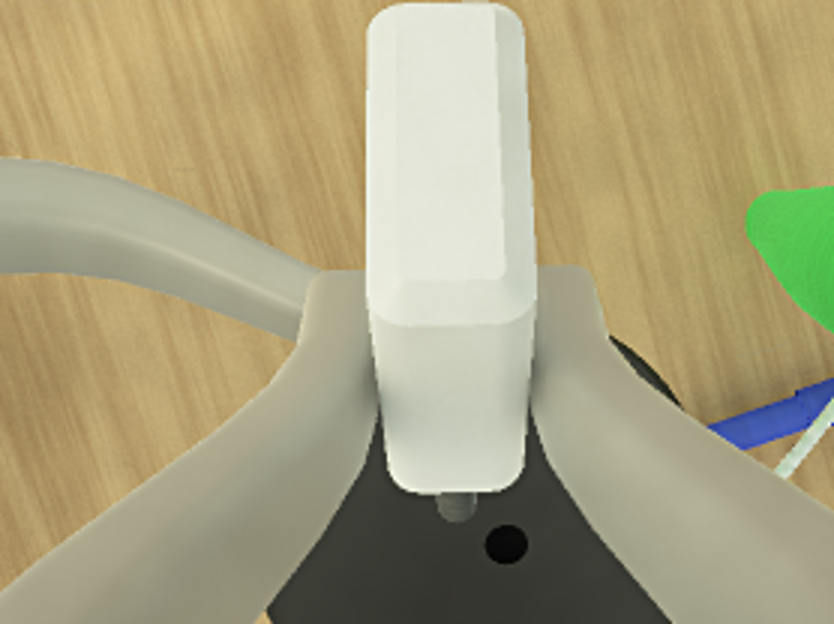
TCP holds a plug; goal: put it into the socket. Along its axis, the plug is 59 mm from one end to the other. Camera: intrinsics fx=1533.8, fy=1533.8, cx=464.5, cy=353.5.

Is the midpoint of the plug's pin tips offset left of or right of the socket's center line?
Left
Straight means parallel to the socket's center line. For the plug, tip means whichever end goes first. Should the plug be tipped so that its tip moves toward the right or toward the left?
Its tip should move toward the right.
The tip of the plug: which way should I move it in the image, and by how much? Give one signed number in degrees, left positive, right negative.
-4°
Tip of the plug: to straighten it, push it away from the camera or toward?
Toward
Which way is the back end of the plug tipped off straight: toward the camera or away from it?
The back end is tipped toward the camera.
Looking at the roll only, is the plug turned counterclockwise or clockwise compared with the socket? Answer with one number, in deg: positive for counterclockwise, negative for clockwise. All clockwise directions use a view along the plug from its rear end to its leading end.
1
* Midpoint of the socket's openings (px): (505, 473)
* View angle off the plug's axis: 24°
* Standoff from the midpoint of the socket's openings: 12 mm
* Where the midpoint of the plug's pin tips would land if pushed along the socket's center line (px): (463, 476)
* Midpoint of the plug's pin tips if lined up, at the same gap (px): (499, 426)
